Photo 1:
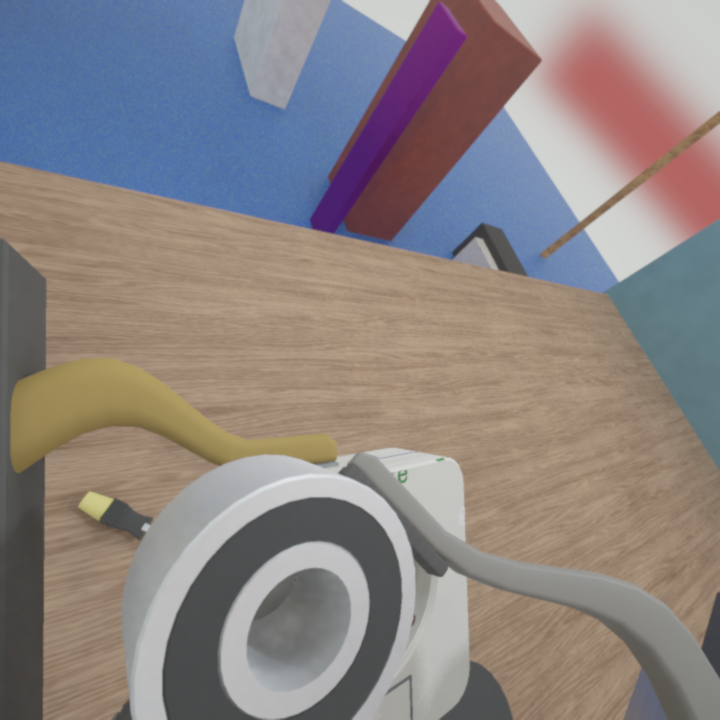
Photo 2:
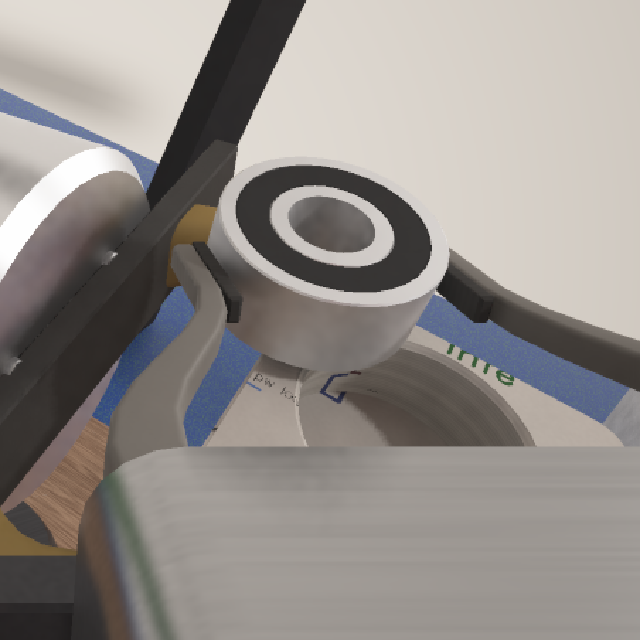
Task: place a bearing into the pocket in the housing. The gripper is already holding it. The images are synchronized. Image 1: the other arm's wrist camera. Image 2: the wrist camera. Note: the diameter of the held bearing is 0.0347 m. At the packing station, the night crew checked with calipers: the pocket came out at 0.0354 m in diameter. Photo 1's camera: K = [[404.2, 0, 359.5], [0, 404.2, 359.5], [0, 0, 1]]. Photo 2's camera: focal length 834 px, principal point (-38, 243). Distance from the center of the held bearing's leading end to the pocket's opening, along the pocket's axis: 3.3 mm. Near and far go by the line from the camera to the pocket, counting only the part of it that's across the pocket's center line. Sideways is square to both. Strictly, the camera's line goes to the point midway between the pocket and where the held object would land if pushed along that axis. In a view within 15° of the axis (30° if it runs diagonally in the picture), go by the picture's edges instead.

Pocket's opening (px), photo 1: (373, 593)
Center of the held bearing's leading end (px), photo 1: (257, 574)
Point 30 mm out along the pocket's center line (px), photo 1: (520, 684)
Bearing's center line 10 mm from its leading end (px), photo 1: (284, 605)
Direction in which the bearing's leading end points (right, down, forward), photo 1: [-0.55, 0.04, 0.84]
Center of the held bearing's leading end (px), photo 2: (303, 290)
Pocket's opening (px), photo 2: (416, 434)
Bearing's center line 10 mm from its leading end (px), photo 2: (320, 248)
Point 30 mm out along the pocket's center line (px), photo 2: (528, 314)
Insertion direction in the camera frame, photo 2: [-0.08, 0.68, 0.73]
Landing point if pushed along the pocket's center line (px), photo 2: (296, 302)
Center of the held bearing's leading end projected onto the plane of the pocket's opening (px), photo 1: (248, 566)
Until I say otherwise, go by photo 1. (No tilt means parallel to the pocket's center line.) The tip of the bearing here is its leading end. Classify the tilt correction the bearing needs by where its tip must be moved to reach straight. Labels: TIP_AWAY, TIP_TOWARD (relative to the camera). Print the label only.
TIP_TOWARD
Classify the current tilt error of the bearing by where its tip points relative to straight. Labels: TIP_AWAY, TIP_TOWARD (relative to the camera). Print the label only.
TIP_AWAY
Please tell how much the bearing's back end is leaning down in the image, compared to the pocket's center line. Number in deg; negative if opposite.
+4
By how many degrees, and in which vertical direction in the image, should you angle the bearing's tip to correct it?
4° down
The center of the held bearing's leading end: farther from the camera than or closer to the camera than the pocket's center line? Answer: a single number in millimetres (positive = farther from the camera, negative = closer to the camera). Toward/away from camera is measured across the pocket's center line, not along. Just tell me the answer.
-26.9
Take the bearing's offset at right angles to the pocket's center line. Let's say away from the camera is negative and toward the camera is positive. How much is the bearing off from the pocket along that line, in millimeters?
+26.9 mm
